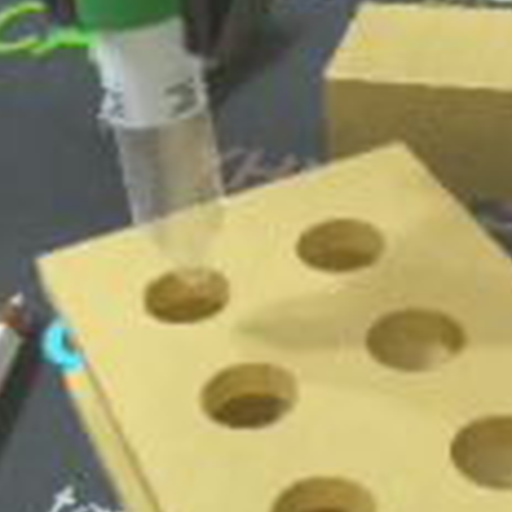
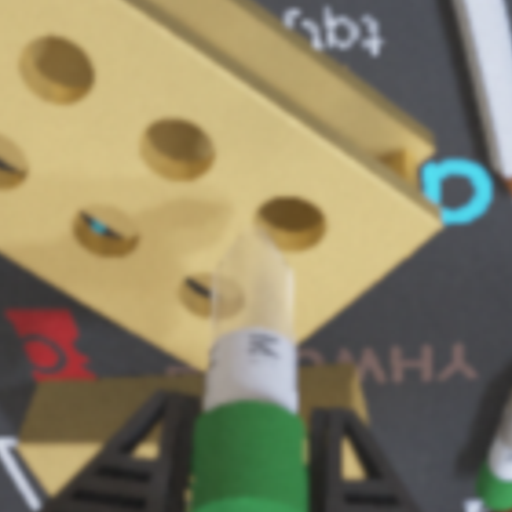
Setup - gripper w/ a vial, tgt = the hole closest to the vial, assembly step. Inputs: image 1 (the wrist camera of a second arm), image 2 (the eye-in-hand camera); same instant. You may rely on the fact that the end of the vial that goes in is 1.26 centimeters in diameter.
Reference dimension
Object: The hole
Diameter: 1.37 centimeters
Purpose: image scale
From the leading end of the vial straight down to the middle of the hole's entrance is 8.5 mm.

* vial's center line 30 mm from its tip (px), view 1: (154, 87)
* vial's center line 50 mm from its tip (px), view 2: (248, 486)

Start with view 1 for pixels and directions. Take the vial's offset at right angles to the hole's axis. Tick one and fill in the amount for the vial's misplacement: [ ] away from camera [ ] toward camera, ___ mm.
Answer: Toward camera, 7.6 mm
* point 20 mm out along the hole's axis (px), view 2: (280, 301)

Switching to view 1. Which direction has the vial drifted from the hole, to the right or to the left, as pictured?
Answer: It has drifted to the right.

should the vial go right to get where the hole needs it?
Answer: no
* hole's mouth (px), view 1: (187, 295)
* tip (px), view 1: (193, 280)

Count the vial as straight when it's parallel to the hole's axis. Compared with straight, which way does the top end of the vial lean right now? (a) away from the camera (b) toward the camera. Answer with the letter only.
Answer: a

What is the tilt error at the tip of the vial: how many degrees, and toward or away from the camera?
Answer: 6° toward the camera
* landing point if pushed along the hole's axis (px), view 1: (200, 325)
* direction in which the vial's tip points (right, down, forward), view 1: [0.20, 0.75, 0.63]
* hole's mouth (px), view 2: (289, 224)
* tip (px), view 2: (253, 230)
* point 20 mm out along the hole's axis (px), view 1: (170, 184)
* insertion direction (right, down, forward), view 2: [0.12, -0.56, 0.82]
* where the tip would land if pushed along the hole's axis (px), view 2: (258, 200)
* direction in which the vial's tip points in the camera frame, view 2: [0.02, -0.61, 0.79]

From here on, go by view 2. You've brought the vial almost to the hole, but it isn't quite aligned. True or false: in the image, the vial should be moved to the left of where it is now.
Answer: False

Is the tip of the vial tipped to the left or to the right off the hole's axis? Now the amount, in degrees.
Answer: left, 6 degrees

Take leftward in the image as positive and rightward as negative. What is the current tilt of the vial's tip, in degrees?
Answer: 6°
